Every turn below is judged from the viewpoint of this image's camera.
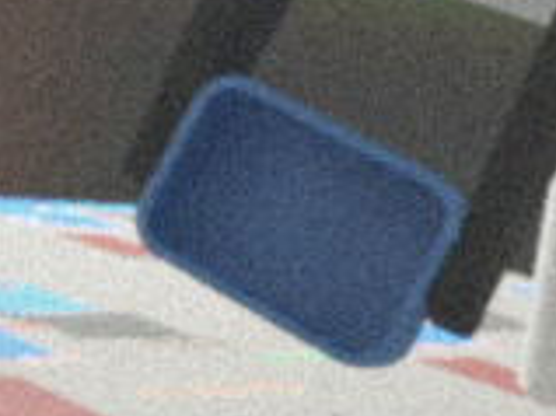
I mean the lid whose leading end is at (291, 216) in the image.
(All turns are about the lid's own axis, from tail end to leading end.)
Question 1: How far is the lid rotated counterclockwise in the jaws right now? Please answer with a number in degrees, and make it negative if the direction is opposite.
-6
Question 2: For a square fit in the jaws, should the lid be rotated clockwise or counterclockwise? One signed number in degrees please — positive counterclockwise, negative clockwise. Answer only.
+6
